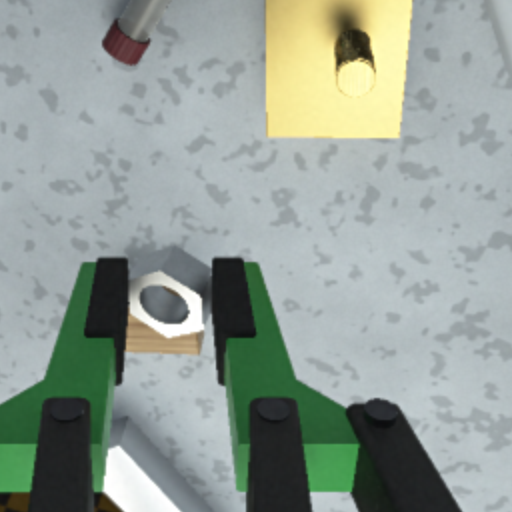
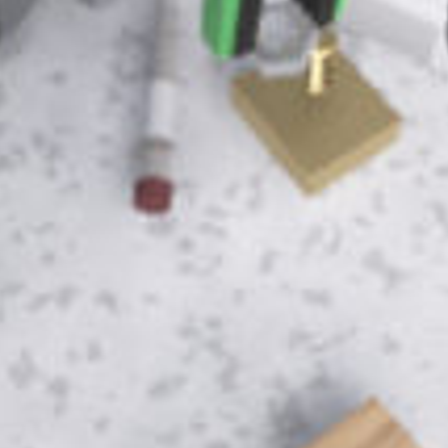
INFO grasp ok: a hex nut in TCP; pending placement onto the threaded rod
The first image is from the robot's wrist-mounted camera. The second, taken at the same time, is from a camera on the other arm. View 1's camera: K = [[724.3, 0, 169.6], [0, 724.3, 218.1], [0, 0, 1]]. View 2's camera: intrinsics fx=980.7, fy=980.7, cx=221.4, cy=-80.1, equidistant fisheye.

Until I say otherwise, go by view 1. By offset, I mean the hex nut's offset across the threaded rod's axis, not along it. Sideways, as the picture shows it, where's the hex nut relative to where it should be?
Too far left
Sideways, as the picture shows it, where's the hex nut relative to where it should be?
Too far left
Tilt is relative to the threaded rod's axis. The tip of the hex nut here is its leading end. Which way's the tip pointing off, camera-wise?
Toward the camera.
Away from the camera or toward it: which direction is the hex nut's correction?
Toward the camera.
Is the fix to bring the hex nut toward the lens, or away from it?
Toward the lens, 28 mm.
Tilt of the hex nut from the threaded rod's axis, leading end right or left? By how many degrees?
right, 10.3°
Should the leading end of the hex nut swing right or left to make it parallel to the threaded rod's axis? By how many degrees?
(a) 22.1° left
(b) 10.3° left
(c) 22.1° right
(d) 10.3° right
b
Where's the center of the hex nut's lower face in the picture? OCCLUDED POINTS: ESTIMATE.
x=178, y=278
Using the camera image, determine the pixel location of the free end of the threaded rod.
x=355, y=79
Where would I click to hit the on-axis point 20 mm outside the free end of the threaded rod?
x=358, y=112
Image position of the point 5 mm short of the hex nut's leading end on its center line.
x=170, y=293
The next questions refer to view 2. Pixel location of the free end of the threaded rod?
x=323, y=38
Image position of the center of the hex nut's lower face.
x=280, y=46
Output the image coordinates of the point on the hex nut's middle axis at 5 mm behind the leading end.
x=279, y=37
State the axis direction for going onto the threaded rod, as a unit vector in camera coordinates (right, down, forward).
[0.01, 0.68, 0.73]
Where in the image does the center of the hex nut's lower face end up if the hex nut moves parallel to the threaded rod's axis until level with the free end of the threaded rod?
x=273, y=150
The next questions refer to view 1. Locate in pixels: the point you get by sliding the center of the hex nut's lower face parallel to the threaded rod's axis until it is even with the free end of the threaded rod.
x=211, y=163
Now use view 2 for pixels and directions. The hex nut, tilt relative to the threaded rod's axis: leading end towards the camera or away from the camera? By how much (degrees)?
away, 11.1°
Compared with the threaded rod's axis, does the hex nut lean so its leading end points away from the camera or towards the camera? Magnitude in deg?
away, 11.1°
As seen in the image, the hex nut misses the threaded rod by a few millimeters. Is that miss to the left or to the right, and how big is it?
To the left, 12 mm
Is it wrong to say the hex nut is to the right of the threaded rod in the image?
Yes
